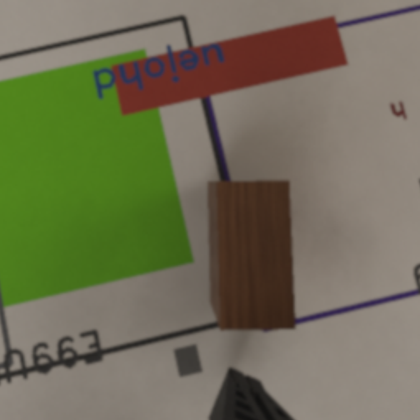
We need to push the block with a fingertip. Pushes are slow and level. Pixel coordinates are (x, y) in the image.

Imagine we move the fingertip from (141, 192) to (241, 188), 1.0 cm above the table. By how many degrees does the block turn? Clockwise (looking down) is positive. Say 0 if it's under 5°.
43
